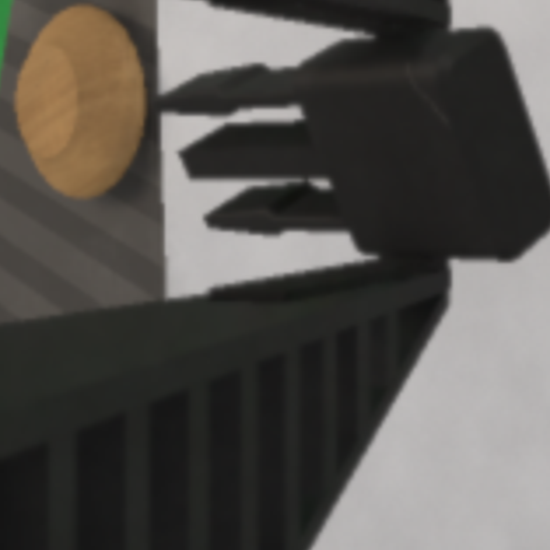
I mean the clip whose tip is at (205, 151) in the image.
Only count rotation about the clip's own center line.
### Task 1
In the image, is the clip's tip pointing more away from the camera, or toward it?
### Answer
Away

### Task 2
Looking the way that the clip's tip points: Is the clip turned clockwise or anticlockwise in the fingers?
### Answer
Anticlockwise

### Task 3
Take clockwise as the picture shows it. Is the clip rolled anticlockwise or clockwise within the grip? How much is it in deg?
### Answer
Anticlockwise, 26 degrees

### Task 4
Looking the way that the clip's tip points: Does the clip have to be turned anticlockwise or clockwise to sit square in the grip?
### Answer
Clockwise
